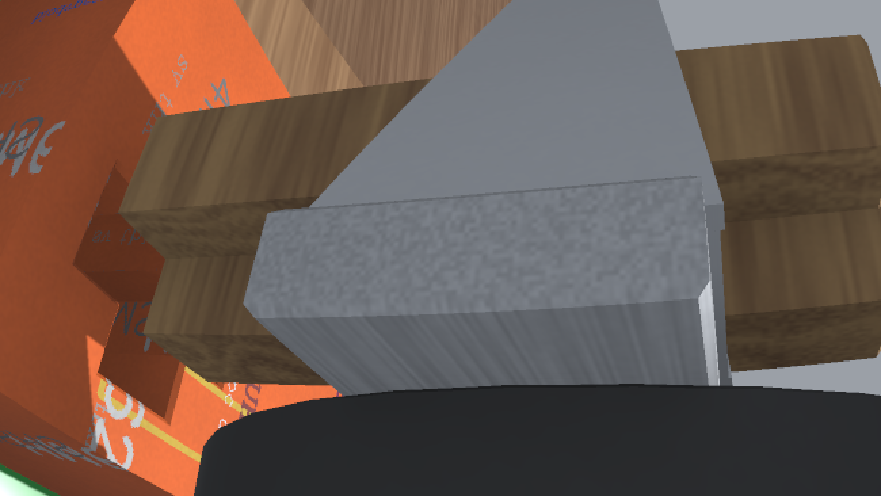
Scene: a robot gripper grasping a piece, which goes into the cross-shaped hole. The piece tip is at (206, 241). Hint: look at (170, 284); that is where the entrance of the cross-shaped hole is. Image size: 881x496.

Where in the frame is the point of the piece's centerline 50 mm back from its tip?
(573, 216)
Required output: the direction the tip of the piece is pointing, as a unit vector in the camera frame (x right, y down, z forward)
[-0.99, 0.09, 0.12]
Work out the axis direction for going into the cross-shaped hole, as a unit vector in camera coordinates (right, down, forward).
[-0.99, 0.09, 0.12]
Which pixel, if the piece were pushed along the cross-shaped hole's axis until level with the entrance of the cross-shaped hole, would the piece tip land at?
(149, 244)
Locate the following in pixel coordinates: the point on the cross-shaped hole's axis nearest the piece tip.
(226, 283)
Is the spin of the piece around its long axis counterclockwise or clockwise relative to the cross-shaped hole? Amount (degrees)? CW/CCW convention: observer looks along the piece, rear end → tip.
Counterclockwise, 1.6 degrees
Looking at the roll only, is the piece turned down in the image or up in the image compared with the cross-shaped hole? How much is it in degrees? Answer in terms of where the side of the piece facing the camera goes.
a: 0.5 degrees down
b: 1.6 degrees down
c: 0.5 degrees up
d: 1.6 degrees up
b
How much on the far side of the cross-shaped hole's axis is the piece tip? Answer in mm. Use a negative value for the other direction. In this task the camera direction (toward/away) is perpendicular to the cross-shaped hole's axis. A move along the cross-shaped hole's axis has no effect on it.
-4.1
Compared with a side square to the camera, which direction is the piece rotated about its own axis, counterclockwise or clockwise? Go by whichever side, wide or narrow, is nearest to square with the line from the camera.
Clockwise
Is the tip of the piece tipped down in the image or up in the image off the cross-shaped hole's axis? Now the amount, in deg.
0.0 degrees
